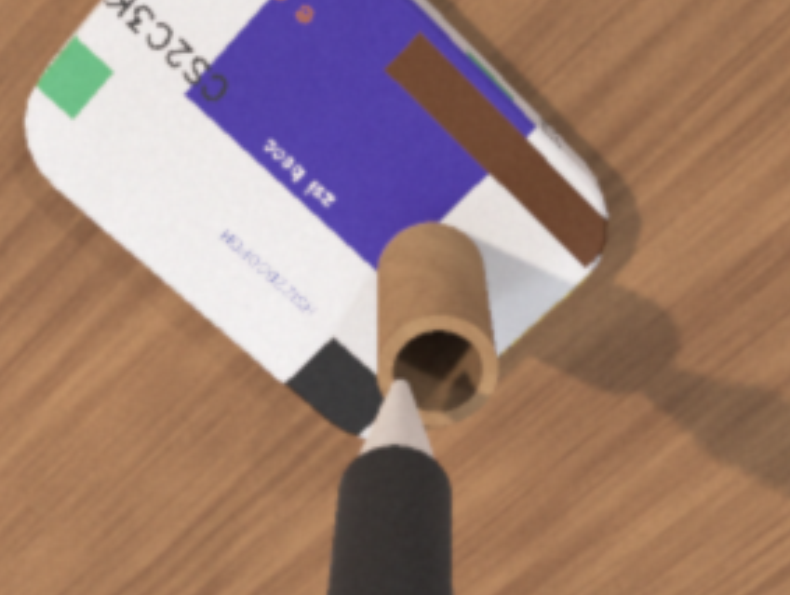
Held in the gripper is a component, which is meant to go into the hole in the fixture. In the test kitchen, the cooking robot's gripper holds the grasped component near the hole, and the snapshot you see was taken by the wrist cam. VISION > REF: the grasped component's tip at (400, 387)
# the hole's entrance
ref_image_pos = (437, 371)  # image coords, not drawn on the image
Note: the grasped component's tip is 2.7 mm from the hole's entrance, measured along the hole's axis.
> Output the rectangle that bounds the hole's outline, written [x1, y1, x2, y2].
[392, 330, 482, 412]

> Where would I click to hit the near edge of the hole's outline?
(435, 329)

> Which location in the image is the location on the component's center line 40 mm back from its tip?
(390, 590)

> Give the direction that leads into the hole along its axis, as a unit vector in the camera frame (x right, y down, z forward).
[0.04, -0.58, 0.82]

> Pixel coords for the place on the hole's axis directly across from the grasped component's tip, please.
(438, 382)

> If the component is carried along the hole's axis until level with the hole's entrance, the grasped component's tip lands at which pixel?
(400, 376)

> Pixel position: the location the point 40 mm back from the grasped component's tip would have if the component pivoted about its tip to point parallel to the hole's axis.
(406, 593)

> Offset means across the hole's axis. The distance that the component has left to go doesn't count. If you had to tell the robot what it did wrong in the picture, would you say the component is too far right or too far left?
I'd say it's too far left.

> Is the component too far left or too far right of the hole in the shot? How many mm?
Left, 4.1 mm

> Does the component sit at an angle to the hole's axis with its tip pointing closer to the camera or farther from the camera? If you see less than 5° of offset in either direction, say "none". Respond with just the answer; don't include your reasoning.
none

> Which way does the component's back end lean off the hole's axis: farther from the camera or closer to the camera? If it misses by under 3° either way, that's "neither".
neither

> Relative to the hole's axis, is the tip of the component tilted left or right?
Right

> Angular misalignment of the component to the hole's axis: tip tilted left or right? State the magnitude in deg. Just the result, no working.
Right, 2°

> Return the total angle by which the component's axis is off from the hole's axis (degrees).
2°
